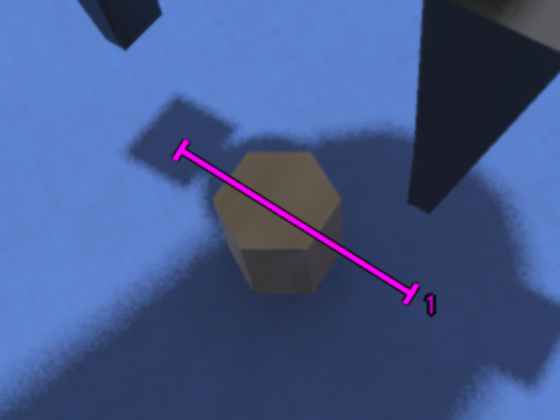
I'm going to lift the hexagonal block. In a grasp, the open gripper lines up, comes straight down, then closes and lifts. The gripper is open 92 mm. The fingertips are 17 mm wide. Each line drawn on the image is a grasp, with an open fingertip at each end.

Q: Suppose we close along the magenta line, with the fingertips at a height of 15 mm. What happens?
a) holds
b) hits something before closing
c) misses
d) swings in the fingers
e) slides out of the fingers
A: a
